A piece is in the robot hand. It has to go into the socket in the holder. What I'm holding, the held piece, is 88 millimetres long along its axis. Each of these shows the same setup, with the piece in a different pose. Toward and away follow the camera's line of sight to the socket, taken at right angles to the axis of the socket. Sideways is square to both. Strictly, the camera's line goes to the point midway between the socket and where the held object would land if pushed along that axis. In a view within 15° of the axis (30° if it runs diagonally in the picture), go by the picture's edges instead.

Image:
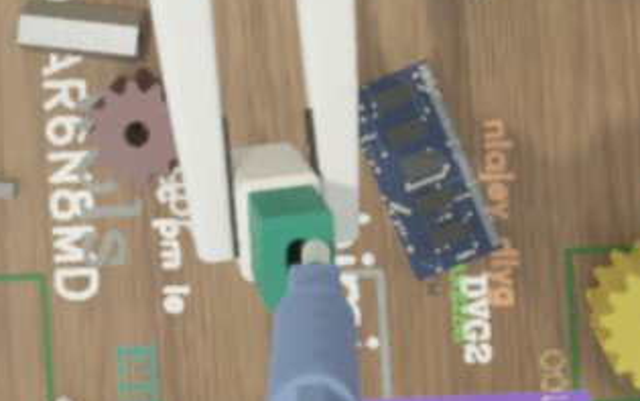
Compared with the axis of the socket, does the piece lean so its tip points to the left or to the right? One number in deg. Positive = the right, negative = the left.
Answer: +12
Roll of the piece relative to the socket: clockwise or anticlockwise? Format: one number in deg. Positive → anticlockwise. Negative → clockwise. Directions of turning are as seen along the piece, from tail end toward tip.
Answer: 0
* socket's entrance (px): (299, 260)

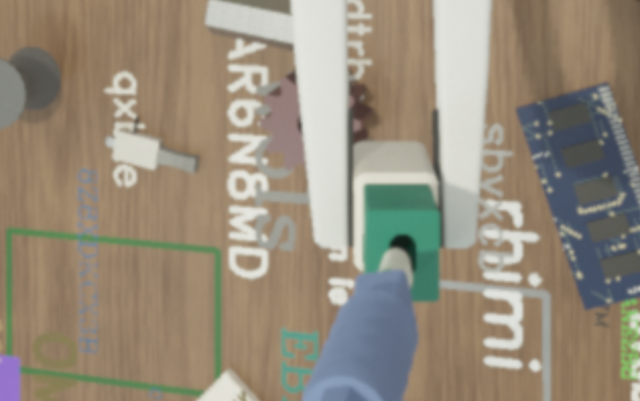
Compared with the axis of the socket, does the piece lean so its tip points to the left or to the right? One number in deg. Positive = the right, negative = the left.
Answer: +11
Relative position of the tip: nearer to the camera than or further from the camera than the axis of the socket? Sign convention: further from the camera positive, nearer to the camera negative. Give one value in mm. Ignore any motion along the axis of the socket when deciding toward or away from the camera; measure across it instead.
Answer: +1.1
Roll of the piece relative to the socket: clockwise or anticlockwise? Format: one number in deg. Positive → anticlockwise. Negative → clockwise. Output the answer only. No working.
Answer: +12
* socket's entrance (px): (402, 256)

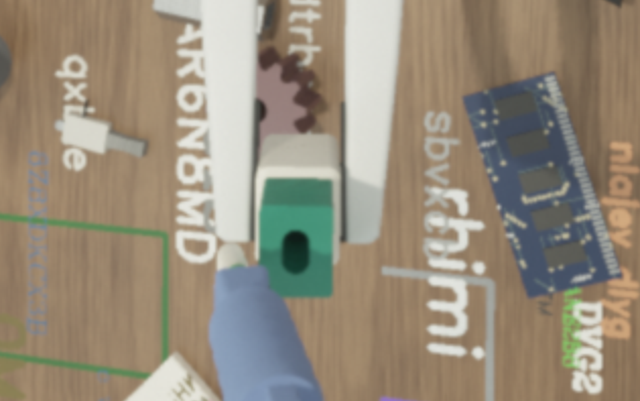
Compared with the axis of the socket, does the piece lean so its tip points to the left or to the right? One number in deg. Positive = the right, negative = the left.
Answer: -12
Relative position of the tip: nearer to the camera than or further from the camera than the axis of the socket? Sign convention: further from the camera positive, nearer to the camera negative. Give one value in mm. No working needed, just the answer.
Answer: +3.4
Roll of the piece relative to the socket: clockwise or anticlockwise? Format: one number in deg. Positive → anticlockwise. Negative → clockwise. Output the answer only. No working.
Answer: 0
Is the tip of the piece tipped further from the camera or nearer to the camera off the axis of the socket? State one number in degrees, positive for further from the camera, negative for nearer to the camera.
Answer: +2
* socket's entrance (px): (295, 252)

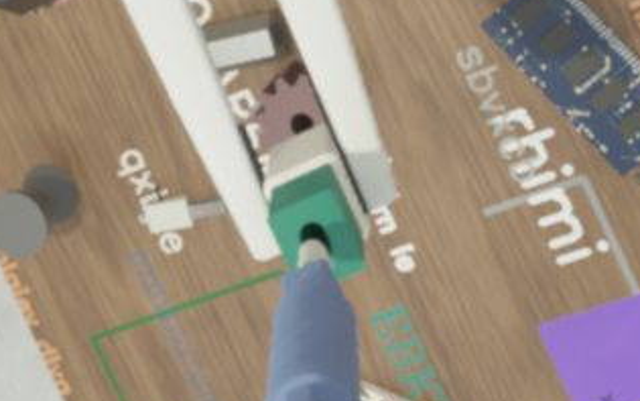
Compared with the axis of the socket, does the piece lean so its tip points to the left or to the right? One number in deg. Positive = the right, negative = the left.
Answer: 0
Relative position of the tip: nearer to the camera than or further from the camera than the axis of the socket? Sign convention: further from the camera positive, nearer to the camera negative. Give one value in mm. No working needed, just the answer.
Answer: +0.1
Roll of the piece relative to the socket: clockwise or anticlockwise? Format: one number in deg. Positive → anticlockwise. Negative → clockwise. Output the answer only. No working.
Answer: 0
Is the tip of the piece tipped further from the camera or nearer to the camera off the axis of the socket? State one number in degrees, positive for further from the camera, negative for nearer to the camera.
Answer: 0
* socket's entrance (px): (316, 242)

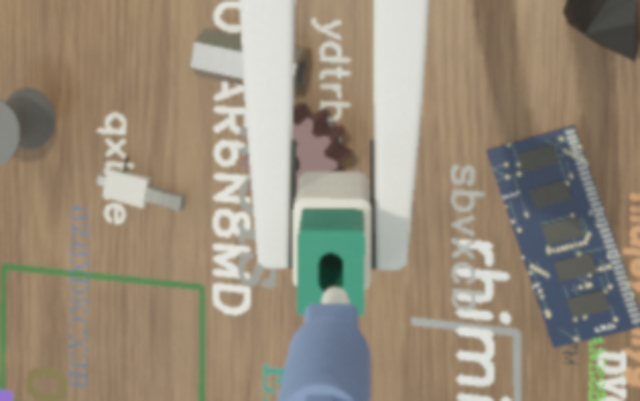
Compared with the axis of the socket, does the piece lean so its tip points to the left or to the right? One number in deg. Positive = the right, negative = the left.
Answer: +2
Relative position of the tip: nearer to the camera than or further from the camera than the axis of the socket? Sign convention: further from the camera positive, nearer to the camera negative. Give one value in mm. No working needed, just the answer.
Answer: -0.8
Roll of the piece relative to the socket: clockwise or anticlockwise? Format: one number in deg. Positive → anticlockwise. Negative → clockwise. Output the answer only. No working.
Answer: +1
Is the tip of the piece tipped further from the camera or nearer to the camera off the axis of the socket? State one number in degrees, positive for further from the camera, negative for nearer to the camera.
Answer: +4
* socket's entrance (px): (330, 273)

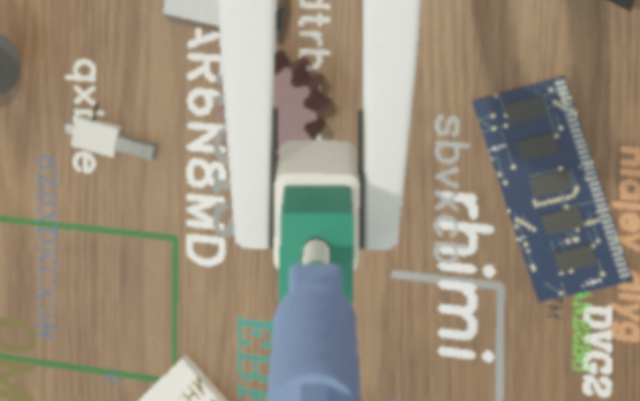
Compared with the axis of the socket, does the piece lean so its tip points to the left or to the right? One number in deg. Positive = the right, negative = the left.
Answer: 0
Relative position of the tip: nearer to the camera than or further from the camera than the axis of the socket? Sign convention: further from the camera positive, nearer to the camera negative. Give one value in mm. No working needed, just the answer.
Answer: 0.0
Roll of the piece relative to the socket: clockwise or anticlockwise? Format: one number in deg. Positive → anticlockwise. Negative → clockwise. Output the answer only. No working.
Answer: 0
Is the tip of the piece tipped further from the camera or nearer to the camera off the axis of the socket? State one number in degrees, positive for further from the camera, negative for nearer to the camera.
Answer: 0
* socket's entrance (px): (316, 259)
